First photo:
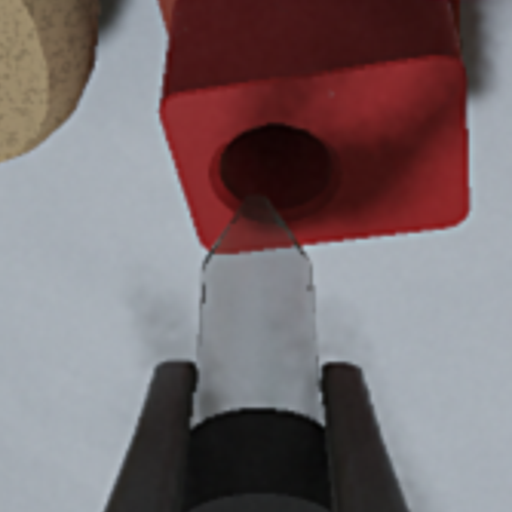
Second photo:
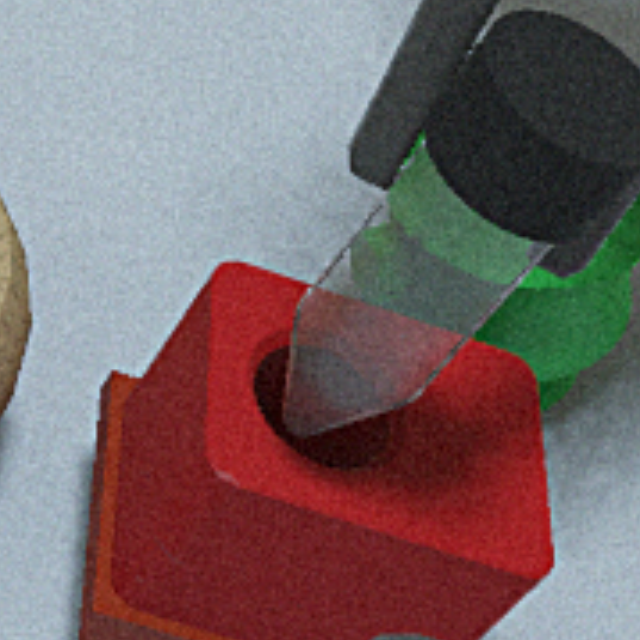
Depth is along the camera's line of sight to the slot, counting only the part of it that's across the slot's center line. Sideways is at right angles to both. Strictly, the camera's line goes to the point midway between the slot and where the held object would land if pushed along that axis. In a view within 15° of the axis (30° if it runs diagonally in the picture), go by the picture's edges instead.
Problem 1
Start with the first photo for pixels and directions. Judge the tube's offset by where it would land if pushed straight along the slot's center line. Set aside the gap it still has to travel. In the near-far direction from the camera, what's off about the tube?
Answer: It's too far from the camera.
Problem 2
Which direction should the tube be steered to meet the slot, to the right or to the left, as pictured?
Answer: It should be steered to the right.
